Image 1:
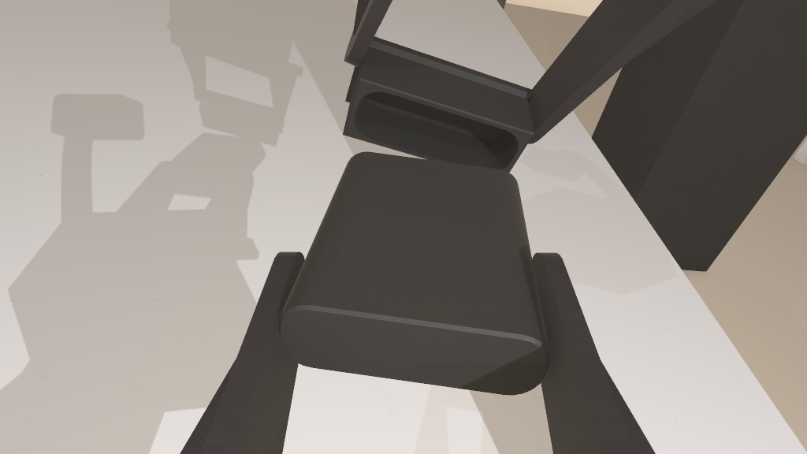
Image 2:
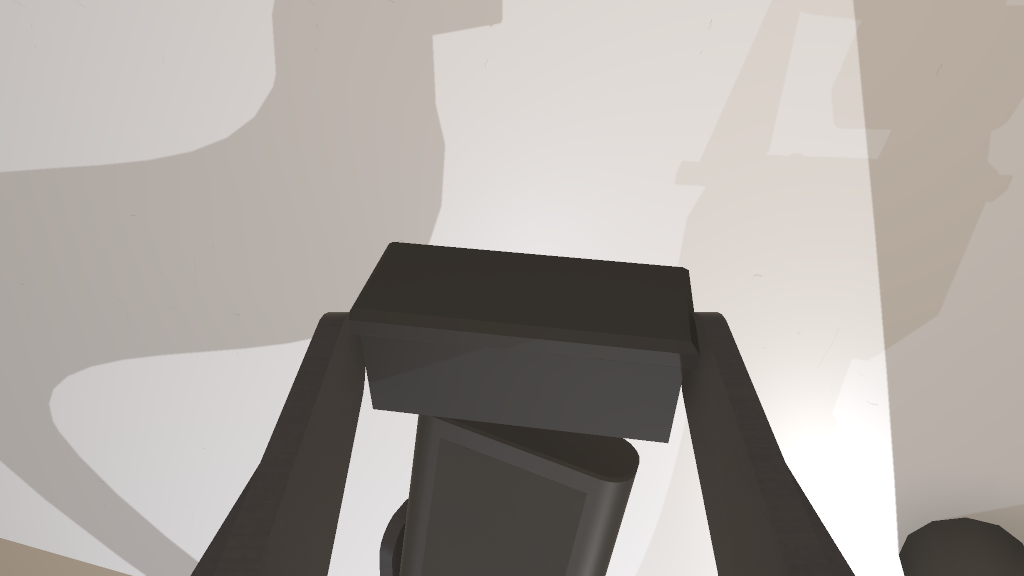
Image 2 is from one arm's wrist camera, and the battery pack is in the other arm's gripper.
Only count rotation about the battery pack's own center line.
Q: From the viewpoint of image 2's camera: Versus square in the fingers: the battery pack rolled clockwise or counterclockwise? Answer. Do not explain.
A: Counterclockwise
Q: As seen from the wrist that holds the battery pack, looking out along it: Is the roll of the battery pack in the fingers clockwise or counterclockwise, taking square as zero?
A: Clockwise
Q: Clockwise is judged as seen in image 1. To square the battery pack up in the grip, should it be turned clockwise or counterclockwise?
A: Counterclockwise
